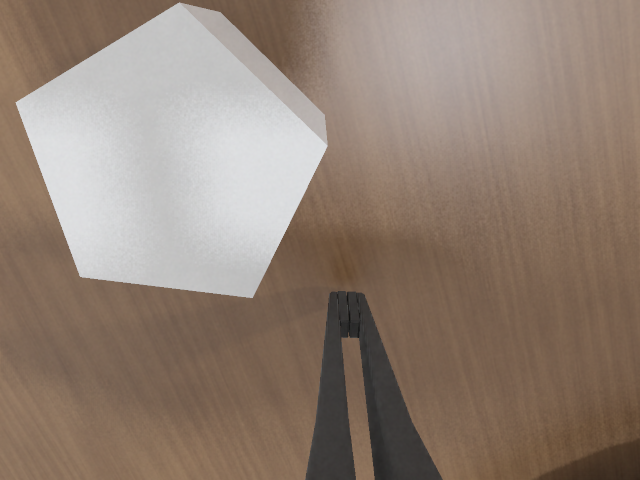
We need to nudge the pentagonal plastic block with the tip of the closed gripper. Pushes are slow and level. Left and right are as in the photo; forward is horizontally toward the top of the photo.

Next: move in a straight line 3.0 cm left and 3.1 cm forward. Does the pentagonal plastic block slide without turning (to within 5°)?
No.
